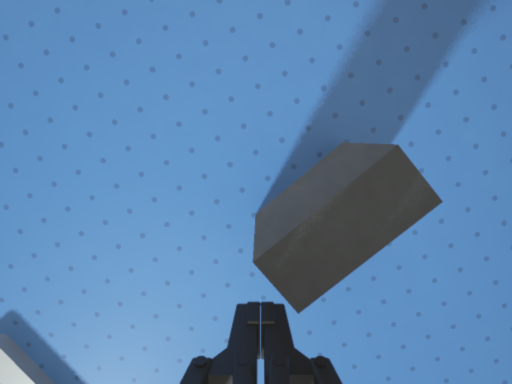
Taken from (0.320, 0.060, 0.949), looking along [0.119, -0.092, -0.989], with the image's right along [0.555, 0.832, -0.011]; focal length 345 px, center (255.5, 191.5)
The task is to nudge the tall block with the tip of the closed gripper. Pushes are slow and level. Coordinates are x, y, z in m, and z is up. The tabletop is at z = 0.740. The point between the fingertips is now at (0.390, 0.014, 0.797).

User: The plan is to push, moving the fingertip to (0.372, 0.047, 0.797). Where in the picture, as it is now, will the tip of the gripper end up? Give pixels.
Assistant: (299, 251)

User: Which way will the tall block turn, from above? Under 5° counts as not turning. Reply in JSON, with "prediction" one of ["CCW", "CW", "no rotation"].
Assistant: {"prediction": "no rotation"}

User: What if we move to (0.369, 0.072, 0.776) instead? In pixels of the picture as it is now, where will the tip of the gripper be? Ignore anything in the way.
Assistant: (333, 207)

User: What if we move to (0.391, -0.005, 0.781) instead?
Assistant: (232, 323)
